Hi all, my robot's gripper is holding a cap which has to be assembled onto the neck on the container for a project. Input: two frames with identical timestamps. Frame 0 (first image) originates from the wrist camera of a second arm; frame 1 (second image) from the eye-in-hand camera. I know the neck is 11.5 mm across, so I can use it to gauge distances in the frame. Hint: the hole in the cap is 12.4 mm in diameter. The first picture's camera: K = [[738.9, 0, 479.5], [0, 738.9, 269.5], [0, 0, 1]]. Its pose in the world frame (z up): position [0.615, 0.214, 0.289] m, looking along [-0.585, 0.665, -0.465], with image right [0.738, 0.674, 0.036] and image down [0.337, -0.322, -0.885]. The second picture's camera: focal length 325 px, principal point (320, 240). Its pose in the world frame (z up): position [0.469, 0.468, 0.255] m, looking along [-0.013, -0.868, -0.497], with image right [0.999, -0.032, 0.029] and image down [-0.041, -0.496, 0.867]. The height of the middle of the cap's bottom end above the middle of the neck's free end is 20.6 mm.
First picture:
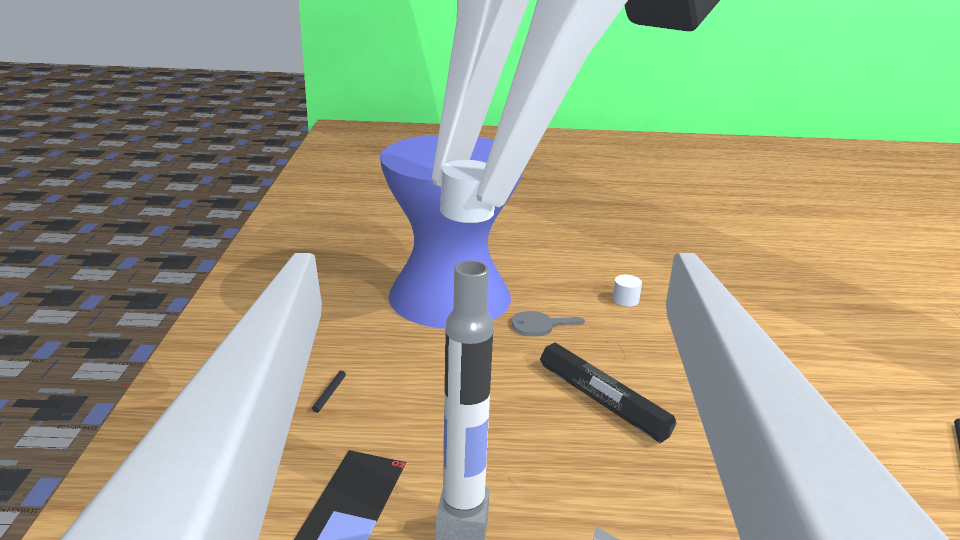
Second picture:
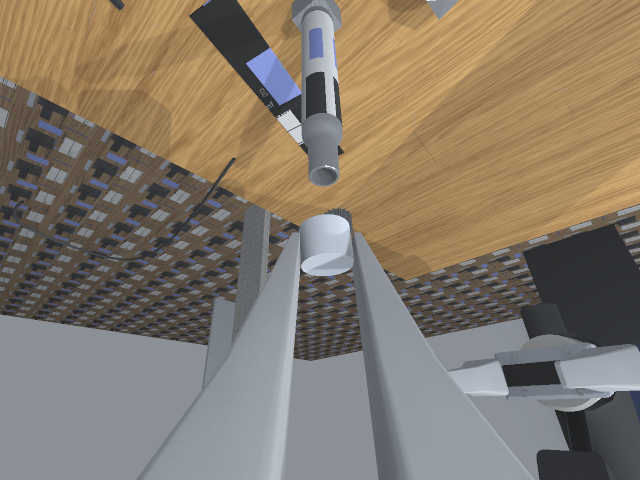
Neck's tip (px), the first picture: (471, 267)
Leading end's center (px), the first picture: (467, 211)
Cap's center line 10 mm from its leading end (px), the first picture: (469, 182)
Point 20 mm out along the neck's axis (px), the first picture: (473, 212)
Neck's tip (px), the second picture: (324, 176)
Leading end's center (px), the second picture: (324, 227)
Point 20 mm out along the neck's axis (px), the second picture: (326, 222)
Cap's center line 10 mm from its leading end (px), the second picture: (326, 253)
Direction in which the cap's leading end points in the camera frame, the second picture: [-0.08, -0.86, 0.50]
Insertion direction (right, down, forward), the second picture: [-0.03, -0.87, 0.50]
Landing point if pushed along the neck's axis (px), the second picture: (322, 181)
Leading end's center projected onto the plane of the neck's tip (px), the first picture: (465, 269)
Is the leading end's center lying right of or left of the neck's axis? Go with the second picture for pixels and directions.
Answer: Left
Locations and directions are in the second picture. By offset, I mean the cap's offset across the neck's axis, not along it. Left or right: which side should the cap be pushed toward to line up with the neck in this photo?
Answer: right
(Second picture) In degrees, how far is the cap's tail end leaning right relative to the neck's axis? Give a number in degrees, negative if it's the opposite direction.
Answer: +3
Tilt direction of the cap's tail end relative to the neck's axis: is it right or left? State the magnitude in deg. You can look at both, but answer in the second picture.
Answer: Right, 3°
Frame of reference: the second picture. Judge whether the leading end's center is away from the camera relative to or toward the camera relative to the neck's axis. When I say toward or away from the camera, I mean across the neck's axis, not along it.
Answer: Away
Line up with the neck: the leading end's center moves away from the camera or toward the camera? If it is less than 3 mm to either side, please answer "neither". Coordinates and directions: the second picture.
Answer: neither
